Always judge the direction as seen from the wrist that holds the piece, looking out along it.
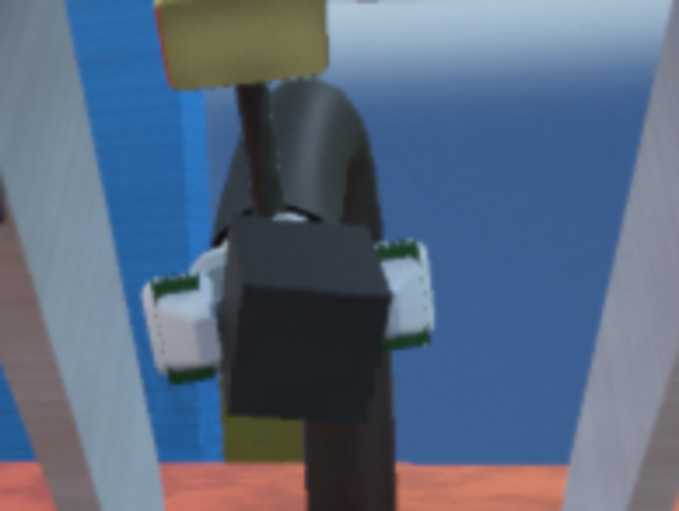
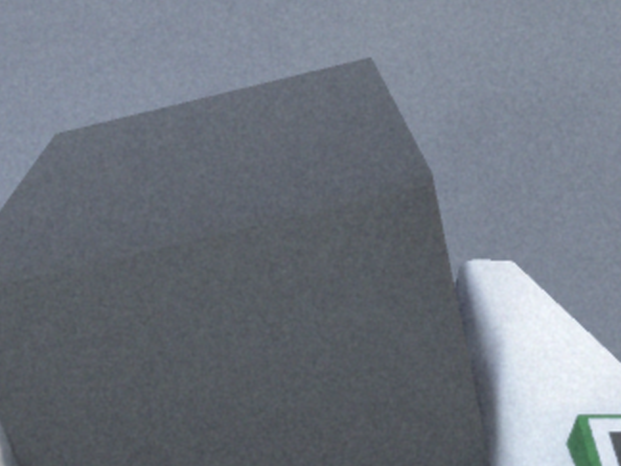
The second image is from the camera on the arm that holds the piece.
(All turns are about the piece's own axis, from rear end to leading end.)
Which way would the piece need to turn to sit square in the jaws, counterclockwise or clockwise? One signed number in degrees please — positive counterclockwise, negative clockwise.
-15
